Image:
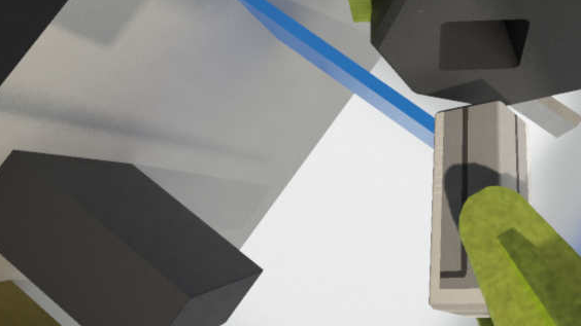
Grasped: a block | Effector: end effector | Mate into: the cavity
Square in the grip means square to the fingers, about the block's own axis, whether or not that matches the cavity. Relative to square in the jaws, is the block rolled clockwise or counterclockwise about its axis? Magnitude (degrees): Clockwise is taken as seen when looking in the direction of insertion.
counterclockwise, 32°
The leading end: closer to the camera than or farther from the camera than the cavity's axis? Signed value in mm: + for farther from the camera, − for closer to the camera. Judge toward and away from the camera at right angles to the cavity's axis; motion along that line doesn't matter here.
13
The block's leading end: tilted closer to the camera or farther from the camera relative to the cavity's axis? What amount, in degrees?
closer, 5°
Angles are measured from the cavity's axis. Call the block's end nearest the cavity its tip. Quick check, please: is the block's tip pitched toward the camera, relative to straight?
Yes
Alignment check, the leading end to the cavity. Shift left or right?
right
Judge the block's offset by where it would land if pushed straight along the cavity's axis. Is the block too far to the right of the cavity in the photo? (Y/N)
N
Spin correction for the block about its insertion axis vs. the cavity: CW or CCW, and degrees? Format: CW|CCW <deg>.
CW 32
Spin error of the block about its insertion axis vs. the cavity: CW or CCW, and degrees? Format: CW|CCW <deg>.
CCW 32
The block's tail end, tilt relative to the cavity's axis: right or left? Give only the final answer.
left
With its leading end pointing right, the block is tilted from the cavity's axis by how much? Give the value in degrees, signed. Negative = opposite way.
5
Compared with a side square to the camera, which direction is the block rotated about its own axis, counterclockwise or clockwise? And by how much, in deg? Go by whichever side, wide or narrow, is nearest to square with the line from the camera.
counterclockwise, 27°
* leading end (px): (482, 116)
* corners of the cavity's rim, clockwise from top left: (440, 21), (531, 18), (518, 68), (438, 70)
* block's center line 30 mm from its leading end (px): (483, 273)
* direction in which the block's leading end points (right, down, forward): [0.06, -0.91, 0.41]
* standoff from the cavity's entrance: 8 mm
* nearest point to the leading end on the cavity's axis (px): (485, 82)
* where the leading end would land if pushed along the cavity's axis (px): (479, 82)
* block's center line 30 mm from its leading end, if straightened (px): (496, 270)
